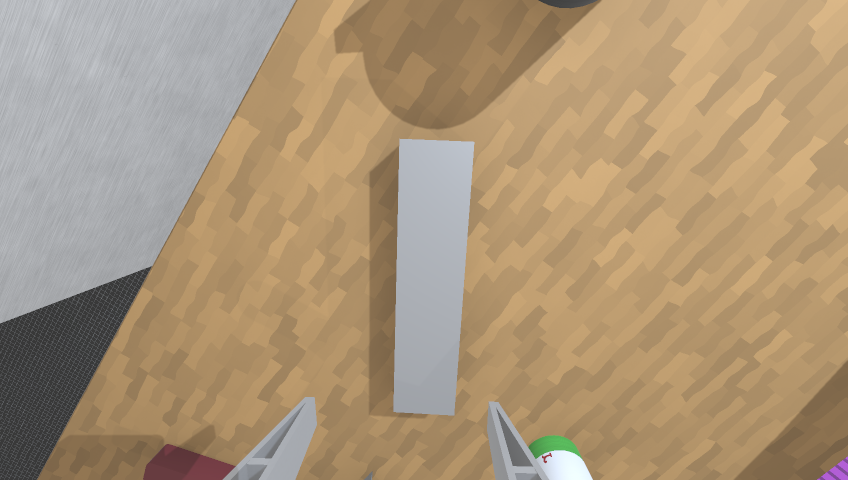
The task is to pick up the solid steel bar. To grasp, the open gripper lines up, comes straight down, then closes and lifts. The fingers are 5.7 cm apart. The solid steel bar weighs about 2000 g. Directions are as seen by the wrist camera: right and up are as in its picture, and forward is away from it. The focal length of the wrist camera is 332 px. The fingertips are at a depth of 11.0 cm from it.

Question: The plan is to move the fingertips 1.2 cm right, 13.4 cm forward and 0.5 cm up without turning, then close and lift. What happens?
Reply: It swings in the fingers, since they grip too far from its center of mass.

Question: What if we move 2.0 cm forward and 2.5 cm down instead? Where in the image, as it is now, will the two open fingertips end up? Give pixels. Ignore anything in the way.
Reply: (332, 449) and (478, 454)

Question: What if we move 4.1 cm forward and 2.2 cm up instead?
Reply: (345, 315) and (470, 317)

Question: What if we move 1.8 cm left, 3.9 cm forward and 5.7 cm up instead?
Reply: (304, 239) and (430, 240)
